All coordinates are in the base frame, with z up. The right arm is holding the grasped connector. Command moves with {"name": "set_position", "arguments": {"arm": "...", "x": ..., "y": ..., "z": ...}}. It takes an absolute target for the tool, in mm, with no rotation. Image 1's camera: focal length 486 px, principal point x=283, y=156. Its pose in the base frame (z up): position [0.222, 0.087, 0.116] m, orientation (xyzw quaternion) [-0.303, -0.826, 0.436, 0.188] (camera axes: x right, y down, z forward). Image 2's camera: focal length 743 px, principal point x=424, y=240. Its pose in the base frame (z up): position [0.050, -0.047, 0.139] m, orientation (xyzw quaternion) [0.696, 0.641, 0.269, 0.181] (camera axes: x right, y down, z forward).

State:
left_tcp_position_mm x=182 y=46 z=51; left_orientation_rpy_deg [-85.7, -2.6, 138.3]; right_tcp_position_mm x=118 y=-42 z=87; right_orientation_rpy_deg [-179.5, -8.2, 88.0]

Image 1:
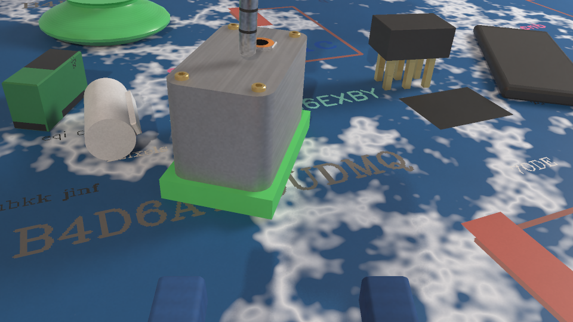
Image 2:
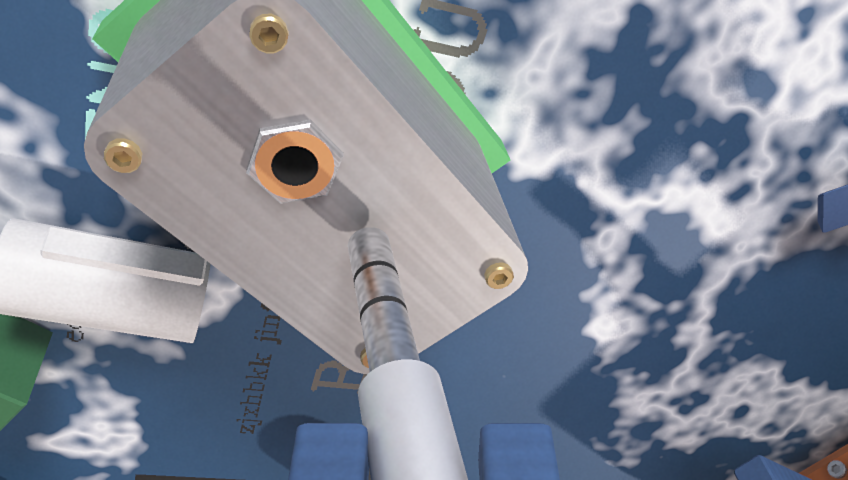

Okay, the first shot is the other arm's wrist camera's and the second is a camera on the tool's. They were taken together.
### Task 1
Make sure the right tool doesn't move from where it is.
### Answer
{"name": "set_position", "arguments": {"arm": "right", "x": 118, "y": -42, "z": 87}}
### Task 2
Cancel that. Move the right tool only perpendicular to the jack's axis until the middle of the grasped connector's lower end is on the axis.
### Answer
{"name": "set_position", "arguments": {"arm": "right", "x": 104, "y": -51, "z": 87}}
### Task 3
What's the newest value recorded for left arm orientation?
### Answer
[-85.7, -2.6, 138.3]
